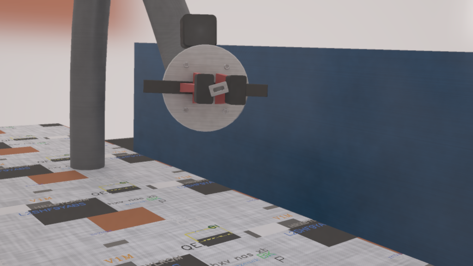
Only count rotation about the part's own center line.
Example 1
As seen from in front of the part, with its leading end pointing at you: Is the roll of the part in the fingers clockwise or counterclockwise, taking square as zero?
Counterclockwise
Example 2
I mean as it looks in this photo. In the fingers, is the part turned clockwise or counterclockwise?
Counterclockwise
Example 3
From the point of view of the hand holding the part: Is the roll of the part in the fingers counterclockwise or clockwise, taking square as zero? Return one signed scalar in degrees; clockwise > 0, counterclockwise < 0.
18
